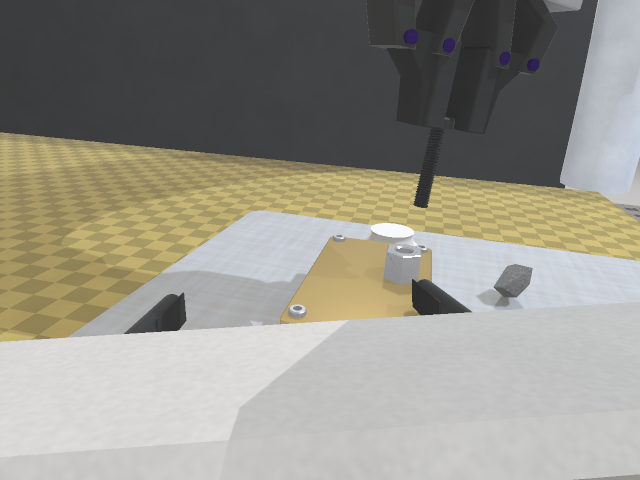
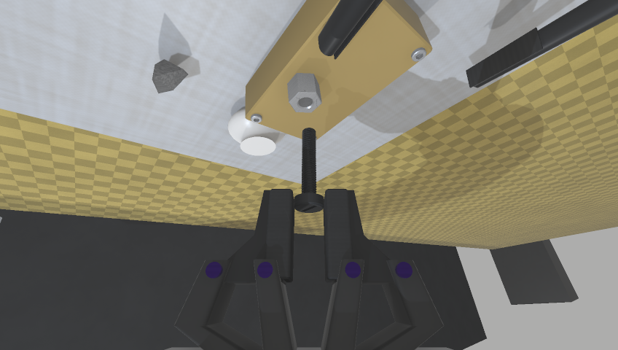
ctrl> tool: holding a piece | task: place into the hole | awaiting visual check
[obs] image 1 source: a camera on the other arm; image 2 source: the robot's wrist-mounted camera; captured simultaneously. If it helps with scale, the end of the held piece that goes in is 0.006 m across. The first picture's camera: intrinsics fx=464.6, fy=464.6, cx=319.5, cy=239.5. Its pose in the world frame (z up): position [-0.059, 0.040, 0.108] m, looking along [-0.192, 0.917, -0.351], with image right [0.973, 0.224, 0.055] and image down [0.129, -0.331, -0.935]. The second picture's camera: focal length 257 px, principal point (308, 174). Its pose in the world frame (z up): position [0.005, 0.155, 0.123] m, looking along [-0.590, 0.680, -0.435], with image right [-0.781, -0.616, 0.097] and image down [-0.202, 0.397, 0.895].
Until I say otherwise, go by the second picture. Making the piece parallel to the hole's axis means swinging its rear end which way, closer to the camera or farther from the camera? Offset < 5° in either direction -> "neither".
neither
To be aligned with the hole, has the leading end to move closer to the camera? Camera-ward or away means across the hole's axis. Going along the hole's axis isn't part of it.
no
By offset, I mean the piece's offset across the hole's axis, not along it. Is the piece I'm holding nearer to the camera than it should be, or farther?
It's nearer than it should be.
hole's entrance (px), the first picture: (404, 249)
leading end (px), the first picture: (420, 206)
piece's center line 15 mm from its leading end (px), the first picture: (428, 168)
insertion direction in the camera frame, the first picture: [-0.05, 0.93, 0.35]
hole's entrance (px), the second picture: (305, 103)
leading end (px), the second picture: (309, 131)
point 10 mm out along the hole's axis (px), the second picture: (307, 119)
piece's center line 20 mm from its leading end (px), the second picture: (309, 172)
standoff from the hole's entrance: 21.1 mm
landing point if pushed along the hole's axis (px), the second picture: (304, 94)
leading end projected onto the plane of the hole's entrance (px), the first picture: (413, 255)
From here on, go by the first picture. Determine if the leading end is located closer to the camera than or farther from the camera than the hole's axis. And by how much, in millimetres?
4.6 mm closer
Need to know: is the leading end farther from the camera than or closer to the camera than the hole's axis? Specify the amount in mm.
4.6 mm closer
